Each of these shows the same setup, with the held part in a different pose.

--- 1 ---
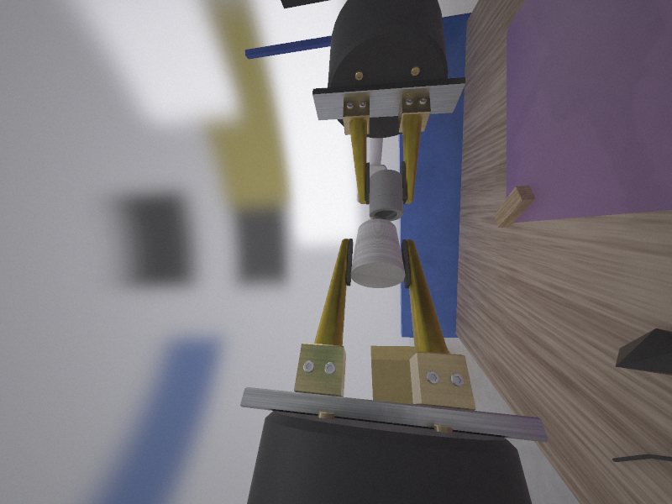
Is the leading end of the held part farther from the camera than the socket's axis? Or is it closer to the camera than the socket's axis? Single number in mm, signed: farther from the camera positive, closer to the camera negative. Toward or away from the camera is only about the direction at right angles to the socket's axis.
1.3

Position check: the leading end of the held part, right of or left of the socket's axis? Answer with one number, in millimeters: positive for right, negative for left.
-5.3

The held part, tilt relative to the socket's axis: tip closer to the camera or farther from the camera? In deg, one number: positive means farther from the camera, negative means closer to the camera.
18

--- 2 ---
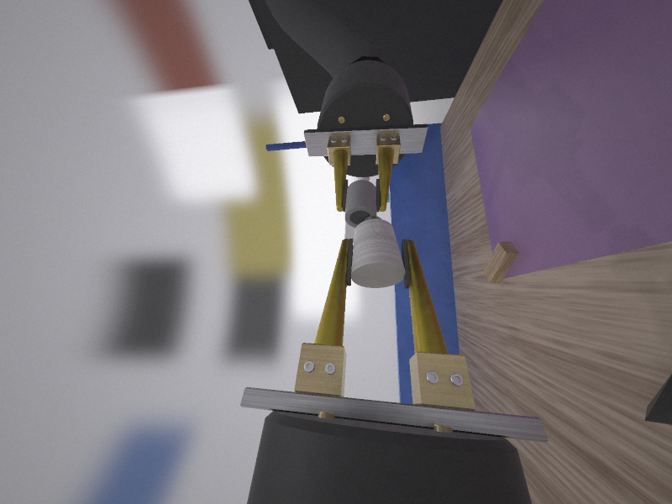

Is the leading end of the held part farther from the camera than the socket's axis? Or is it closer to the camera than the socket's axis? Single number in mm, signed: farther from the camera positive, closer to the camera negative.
-1.5

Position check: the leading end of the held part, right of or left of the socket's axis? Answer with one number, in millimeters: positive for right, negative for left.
7.3

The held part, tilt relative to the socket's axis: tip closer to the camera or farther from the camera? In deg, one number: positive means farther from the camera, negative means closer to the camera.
0

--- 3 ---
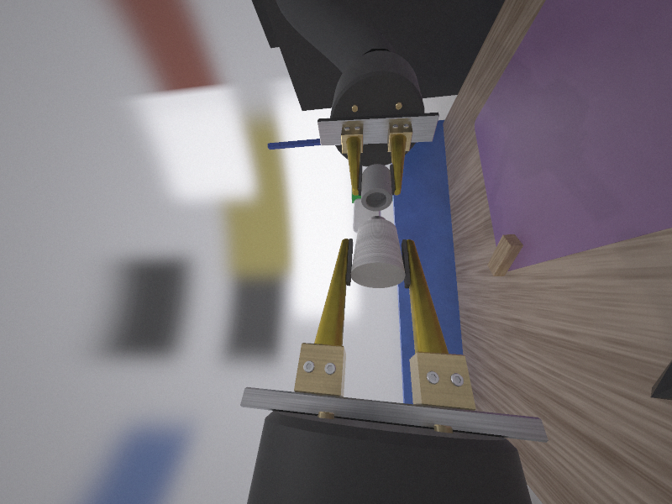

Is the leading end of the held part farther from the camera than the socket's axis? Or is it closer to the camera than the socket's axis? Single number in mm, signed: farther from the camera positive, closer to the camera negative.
0.0

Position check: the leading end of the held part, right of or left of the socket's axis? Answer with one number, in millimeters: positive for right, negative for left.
0.0

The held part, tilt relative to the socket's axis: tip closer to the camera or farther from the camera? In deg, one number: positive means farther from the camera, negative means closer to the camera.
0

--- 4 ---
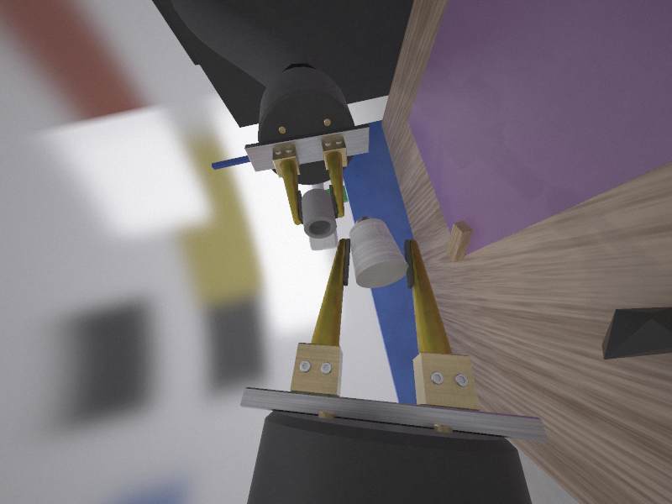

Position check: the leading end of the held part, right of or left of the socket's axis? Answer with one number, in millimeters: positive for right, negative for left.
25.9

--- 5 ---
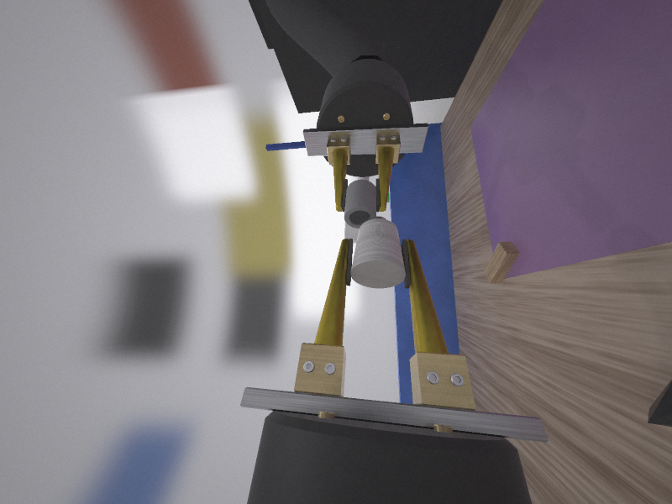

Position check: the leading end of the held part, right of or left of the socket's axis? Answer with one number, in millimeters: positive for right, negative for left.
10.6

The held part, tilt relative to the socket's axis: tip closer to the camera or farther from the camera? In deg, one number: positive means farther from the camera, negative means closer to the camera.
2

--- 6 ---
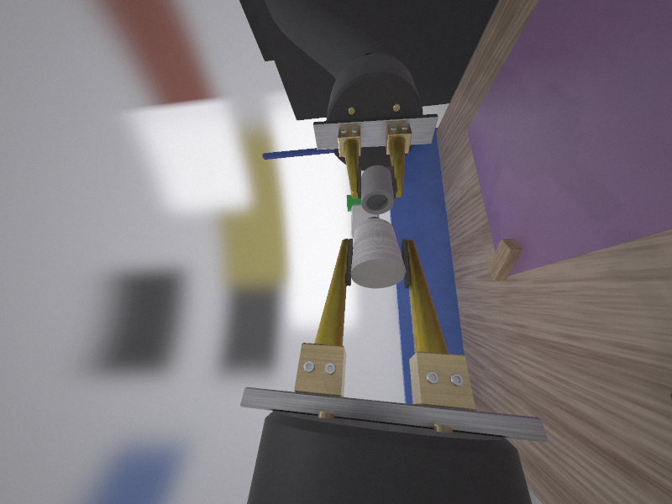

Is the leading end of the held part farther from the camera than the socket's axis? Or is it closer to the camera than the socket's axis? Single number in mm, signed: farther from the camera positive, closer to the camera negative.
5.9

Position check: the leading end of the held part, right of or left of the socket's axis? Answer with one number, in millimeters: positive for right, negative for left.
-3.2

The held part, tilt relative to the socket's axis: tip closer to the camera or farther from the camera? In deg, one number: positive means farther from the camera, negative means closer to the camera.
2

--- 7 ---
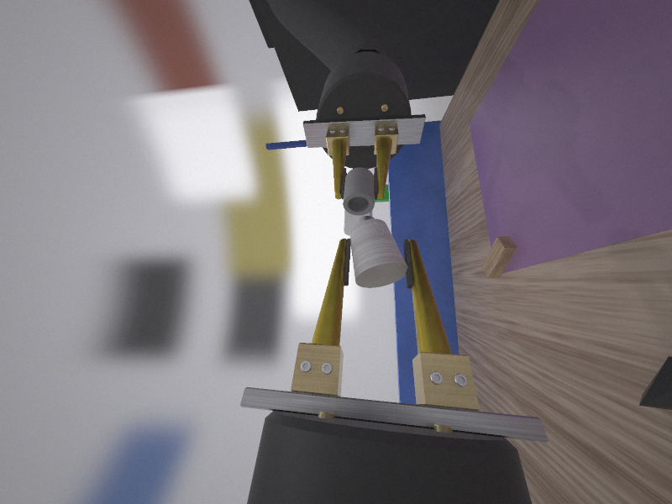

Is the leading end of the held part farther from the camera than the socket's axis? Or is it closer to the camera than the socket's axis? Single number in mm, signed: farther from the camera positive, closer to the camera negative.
0.9

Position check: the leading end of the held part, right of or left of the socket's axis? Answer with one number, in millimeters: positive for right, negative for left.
4.5

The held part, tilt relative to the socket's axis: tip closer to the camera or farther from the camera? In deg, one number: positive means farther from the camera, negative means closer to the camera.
-2

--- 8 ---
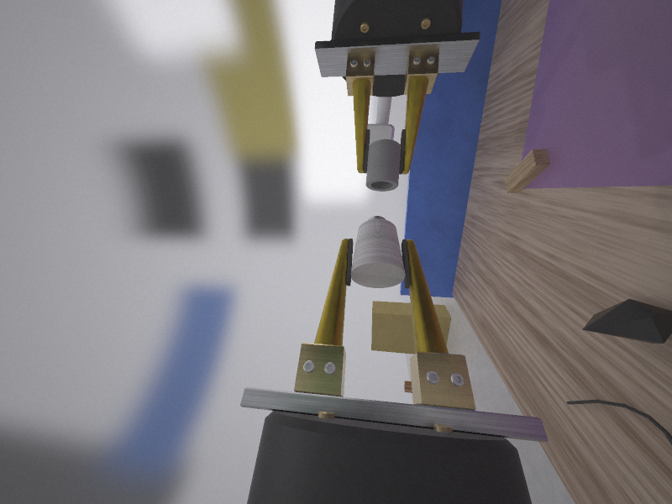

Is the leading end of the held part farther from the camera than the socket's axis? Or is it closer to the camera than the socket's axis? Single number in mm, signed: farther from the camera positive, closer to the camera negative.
-3.2

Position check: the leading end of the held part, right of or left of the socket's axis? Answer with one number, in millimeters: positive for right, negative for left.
-1.3

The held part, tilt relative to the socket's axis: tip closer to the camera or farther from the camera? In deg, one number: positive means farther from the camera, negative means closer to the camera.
29
